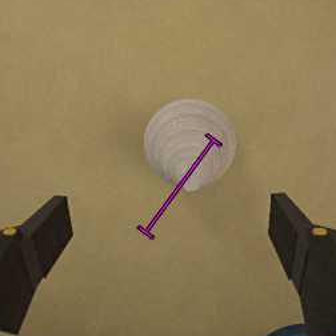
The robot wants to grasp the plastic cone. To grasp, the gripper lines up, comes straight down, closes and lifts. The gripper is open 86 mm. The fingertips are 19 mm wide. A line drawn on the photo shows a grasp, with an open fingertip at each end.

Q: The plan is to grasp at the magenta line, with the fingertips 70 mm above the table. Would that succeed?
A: Yes
